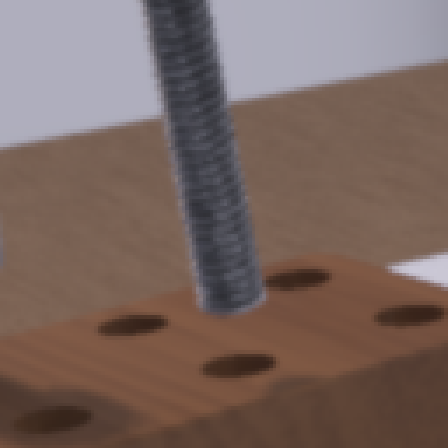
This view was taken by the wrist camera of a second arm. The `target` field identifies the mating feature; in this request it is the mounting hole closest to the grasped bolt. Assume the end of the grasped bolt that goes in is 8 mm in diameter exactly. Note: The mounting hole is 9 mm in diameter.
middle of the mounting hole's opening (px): [239, 365]
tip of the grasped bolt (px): [233, 303]
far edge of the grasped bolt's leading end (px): [231, 290]
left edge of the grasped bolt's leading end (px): [200, 309]
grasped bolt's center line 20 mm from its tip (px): [200, 137]
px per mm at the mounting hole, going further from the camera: 2.6
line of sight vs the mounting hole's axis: 73°
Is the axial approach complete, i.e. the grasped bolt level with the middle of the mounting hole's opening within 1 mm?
no
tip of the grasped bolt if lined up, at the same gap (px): [232, 303]
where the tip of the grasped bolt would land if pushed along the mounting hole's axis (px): [239, 364]
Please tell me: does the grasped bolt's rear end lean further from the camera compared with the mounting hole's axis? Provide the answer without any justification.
no
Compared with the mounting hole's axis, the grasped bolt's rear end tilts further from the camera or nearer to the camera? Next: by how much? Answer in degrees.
nearer, 6°
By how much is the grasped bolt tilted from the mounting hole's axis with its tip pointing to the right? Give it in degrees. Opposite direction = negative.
5
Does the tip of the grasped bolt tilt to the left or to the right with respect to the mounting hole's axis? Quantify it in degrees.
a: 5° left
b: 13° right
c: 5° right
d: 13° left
c
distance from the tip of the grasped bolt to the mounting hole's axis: 0.3 mm
